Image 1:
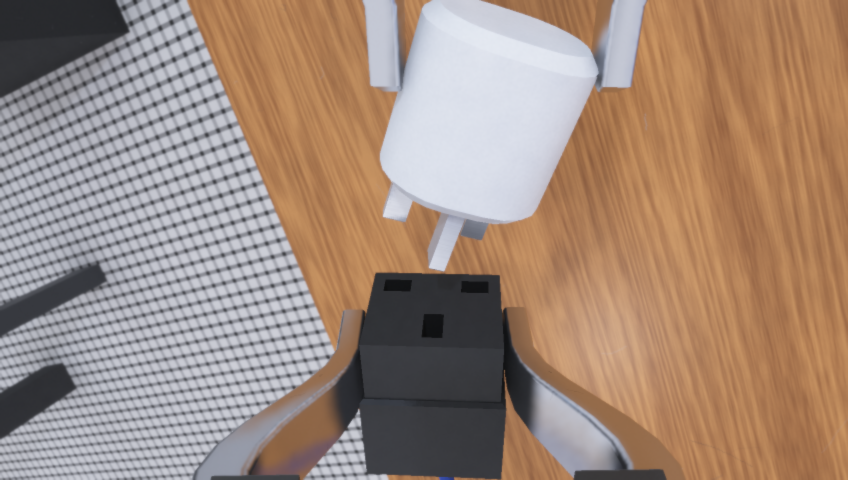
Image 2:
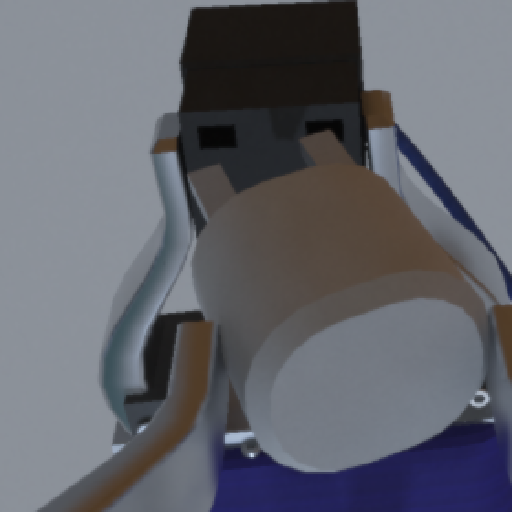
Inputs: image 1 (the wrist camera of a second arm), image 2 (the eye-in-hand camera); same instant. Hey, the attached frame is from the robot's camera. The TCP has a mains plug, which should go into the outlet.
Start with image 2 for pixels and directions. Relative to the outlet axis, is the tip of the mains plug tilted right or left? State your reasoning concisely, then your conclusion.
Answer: Tip at (269, 200)
50 mm back along its center line: (358, 351)
If it were straight, that would be at (260, 373)
The difference has a component of 97.1 px right
At about 6.36 px/mm, that's 97.1 / 6.36 = 15.3 mm
Its back end leans asin(15.3 / 50) = 18° that way, so its tip points left
Final answer: Left
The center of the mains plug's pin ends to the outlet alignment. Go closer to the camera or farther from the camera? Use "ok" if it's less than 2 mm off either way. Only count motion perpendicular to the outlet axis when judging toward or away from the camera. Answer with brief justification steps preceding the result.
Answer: Image 2: tip at (269, 200), outlet at (274, 173)
Image 1: tip at (433, 245), outlet at (434, 307)
Let g be the gap along the axis, d the offset away from image 2's camera, and s the offset to the right in image 2
s ≈ -0.7 mm
In image 2 it looks 5.2 mm out along the axis: 0.52 g + 0.85 d = 5.2
In image 1 it looks 16.2 mm out along the axis: 0.77 g - 0.62 d - 0.12 s = 16.2
Solving: g = 17.3 mm, d = -4.5 mm
Final answer: Farther
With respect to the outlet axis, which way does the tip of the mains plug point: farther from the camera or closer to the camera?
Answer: Farther
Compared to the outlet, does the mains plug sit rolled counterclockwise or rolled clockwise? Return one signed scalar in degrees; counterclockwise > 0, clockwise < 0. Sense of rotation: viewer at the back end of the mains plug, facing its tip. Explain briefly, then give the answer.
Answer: Across its tip, its midline runs from (199, 222) to (337, 178)
Matched to the outlet, that would run from (198, 216) to (338, 185)
So it's rolled about 6° counterclockwise
Final answer: +6
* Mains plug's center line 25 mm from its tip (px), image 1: (464, 162)
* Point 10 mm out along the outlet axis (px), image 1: (433, 277)
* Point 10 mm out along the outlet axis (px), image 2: (273, 199)
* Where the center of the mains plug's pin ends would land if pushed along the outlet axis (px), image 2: (272, 155)
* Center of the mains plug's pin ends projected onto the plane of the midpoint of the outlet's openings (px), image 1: (434, 297)
